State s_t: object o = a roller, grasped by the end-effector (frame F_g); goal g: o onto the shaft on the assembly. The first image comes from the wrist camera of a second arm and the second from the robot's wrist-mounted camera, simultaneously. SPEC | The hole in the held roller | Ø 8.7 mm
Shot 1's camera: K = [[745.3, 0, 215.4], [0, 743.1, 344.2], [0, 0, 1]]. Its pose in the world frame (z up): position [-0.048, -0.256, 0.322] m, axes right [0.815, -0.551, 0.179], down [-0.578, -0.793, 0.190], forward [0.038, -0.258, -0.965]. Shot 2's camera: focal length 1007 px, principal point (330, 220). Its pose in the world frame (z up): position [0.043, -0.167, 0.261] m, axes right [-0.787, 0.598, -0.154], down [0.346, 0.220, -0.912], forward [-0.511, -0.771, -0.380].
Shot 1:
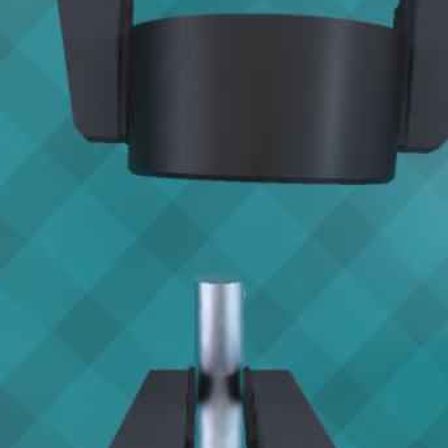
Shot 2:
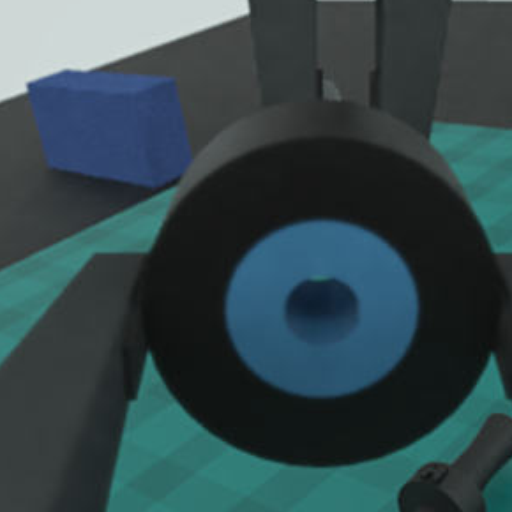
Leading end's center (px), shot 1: (259, 177)
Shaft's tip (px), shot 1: (219, 279)
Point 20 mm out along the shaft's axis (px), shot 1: (220, 156)
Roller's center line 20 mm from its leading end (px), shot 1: (266, 39)
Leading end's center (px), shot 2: (319, 249)
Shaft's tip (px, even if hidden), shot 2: (355, 247)
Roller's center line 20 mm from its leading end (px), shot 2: (322, 311)
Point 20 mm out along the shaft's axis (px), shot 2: (366, 295)
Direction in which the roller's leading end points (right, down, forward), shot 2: [-0.02, -0.32, 0.95]
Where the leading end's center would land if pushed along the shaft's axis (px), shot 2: (314, 212)
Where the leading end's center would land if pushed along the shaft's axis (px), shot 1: (257, 285)

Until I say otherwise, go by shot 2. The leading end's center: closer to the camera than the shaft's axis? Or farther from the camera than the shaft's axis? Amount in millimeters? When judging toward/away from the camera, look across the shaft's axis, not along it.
Closer, 6.5 mm

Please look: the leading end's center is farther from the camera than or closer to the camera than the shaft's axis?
Closer

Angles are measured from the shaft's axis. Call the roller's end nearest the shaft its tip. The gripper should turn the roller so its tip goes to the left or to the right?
So the tip goes to the left.

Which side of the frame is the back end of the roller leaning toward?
Left

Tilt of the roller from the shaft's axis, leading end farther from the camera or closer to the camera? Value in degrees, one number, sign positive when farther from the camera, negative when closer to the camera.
-1
